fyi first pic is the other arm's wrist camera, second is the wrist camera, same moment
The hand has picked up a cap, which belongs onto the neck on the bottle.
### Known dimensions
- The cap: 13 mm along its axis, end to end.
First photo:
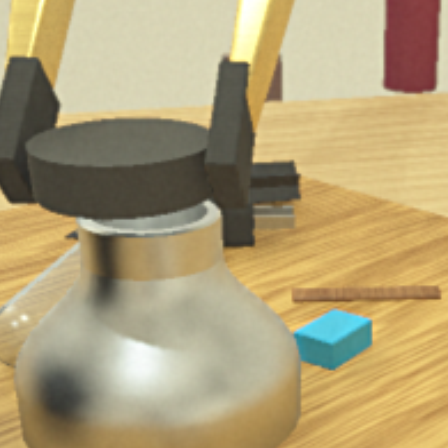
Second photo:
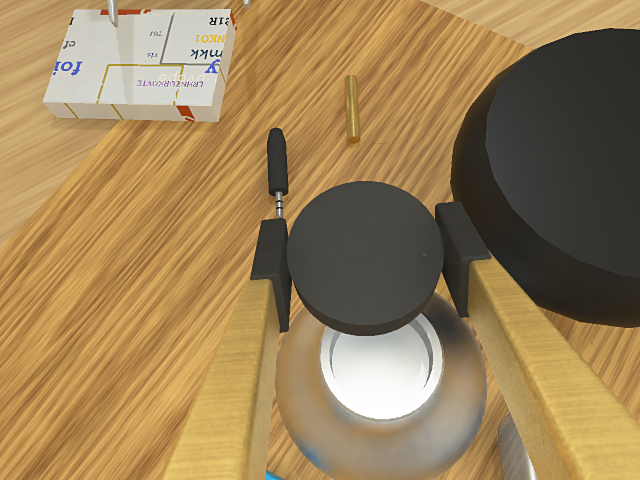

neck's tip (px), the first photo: [149, 212]
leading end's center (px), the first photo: [128, 190]
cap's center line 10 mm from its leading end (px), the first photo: [123, 150]
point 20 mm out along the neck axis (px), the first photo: [143, 140]
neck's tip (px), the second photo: [380, 355]
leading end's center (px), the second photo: [364, 264]
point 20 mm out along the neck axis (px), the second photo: [381, 342]
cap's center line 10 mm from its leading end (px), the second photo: [364, 252]
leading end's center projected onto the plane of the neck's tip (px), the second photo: [364, 278]
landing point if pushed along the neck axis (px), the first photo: [132, 242]

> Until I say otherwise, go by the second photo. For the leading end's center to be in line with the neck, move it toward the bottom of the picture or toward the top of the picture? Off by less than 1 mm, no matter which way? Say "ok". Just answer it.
down

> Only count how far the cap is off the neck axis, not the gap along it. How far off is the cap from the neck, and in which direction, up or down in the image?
25.1 mm up

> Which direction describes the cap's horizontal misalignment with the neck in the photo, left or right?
Left

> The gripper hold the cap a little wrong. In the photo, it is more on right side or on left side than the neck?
Left side

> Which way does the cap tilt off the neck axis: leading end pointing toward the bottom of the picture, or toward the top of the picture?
down

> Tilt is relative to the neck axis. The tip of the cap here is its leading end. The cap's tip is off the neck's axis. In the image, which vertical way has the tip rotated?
Down
